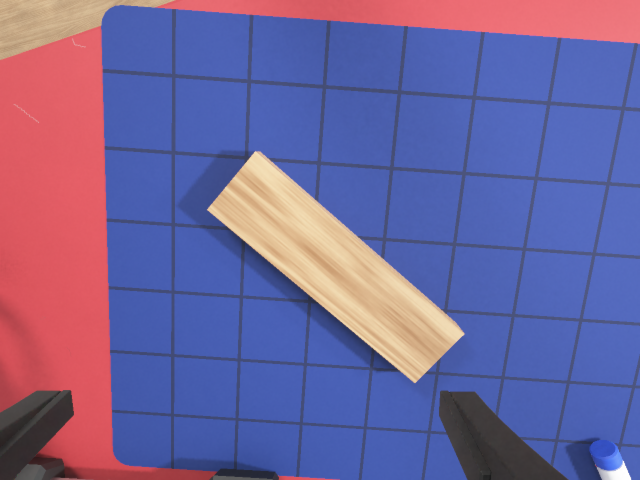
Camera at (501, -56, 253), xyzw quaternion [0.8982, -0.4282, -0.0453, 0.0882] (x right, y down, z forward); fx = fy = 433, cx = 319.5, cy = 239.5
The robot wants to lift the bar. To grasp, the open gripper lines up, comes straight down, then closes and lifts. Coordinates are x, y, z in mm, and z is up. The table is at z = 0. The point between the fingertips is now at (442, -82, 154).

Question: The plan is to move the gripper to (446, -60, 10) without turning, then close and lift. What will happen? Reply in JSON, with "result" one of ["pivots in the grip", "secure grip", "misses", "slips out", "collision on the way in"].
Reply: {"result": "collision on the way in"}

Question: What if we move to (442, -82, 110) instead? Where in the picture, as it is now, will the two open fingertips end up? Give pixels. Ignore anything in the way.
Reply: (144, 331) and (405, 331)

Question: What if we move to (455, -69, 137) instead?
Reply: (92, 309) and (417, 309)
